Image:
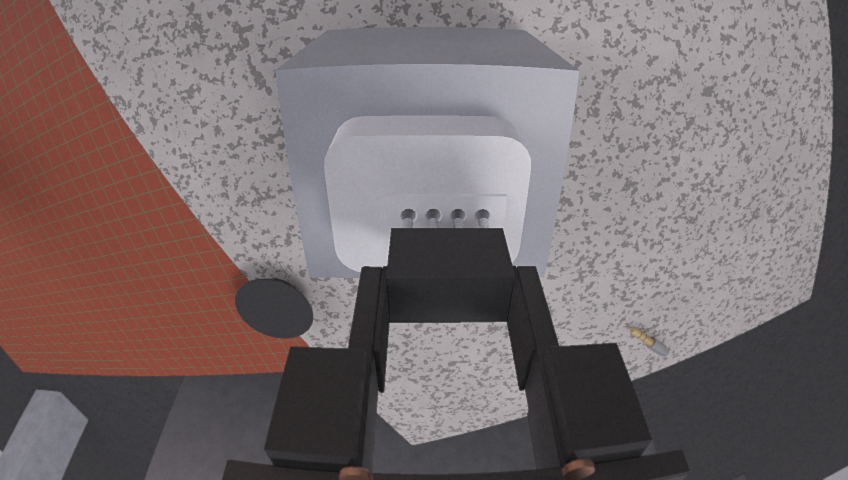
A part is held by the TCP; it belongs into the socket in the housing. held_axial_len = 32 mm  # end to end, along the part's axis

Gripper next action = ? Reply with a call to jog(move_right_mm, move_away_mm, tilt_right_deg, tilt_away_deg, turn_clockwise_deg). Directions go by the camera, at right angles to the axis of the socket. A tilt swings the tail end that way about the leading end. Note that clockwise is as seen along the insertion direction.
jog(0.3, -0.2, 0, 0, 0)
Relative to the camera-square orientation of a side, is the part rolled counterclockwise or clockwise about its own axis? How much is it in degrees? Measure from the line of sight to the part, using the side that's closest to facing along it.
5° clockwise
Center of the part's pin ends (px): (445, 232)
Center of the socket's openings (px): (445, 226)
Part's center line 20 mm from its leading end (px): (448, 271)
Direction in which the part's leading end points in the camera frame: [0.00, -0.57, 0.82]
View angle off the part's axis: 35°
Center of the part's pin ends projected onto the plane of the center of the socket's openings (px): (444, 226)
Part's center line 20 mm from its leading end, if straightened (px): (447, 272)
